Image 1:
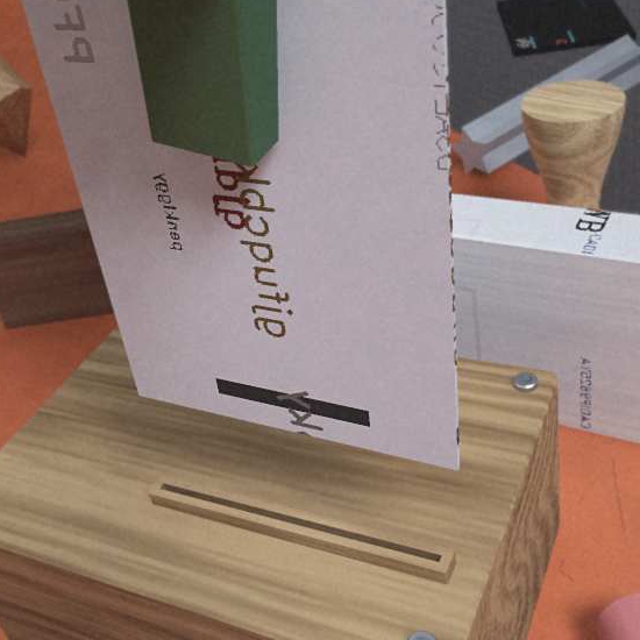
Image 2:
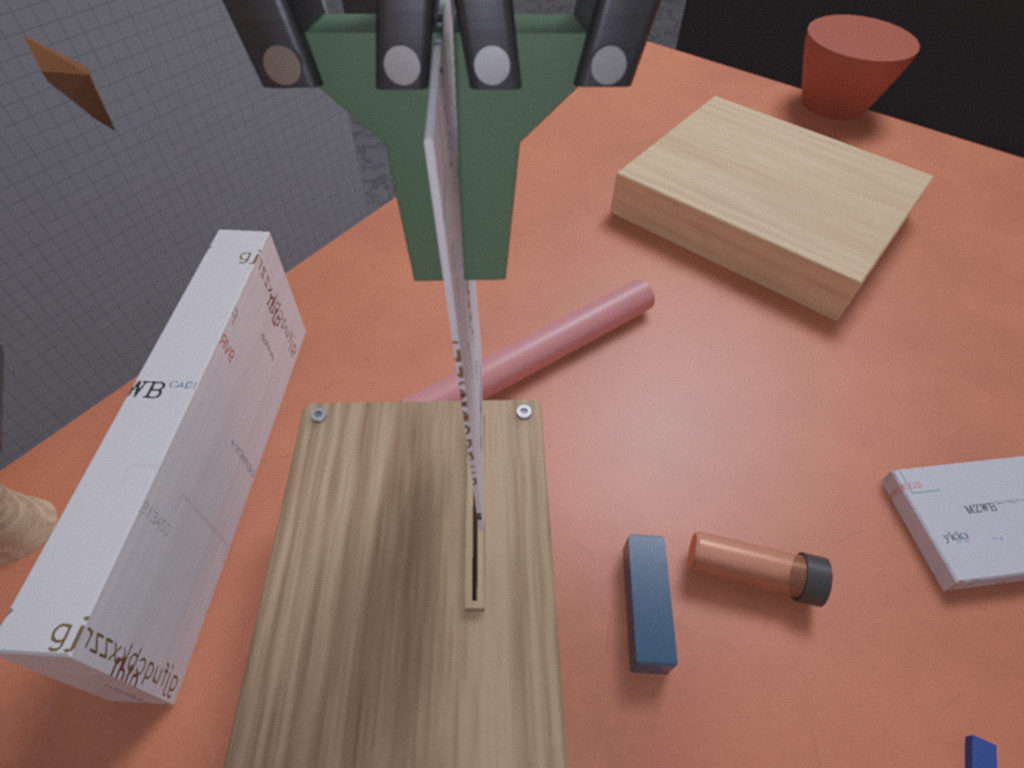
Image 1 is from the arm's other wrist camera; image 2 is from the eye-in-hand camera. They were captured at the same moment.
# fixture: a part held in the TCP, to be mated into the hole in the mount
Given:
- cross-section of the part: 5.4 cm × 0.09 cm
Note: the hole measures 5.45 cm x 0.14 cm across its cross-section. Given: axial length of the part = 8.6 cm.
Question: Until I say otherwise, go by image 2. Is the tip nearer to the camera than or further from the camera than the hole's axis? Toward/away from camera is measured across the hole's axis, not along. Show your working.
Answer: Image 2: tip at [480, 427], hole at [475, 497]
Image 1: tip at [286, 429], hole at [289, 519]
Let g be the gap along the axis, d the offset away from image 2's camera, and s the offset to the right in image 2
s ≈ 2.1 mm
In image 2 it looks 16.4 mm out along the axis: 0.46 g + 0.89 d - 0.01 s = 16.4
In image 1 it looks 13.0 mm out along the axis: 0.67 g - 0.44 d - 0.6 s = 13.0
Solving: g = 24.9 mm, d = 5.6 mm
So: further
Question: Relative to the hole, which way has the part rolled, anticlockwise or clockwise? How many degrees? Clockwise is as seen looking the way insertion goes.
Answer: anticlockwise, 1°
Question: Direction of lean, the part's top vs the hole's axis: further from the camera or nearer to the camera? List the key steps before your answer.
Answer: Tip at [480, 427]
50 mm back along its center line: [462, 258]
If it were straight, that would be at [473, 266]
The difference has a component of 8.7 px further from the camera
At about 3.81 px/mm, that's 8.7 / 3.81 = 2.3 mm
Its top leans asin(2.3 / 50) = 3° that way, so its tip points nearer to the camera
So: further
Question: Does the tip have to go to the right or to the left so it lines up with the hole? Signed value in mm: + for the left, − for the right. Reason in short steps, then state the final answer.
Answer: Tip at [480, 427], hole at [475, 497]
Gap along the axis ≈ 25.0 mm
Pushed straight in, it lands at [482, 478]
Its miss has a component of 8.0 px to the right
Scale that way ≈ 3.73 px/mm
Offset = 8.0 / 3.73 = 2.1 mm
So: 2.1
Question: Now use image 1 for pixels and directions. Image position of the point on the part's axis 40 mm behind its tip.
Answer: [245, 195]
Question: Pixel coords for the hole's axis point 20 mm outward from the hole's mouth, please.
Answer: [266, 436]
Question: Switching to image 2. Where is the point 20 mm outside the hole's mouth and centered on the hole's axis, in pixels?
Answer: [473, 458]
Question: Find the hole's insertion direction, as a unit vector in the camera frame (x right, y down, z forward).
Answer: [-0.02, 0.61, 0.79]
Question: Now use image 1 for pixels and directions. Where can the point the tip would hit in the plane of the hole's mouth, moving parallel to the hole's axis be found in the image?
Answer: [314, 535]
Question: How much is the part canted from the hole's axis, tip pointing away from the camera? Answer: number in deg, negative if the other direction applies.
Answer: 0
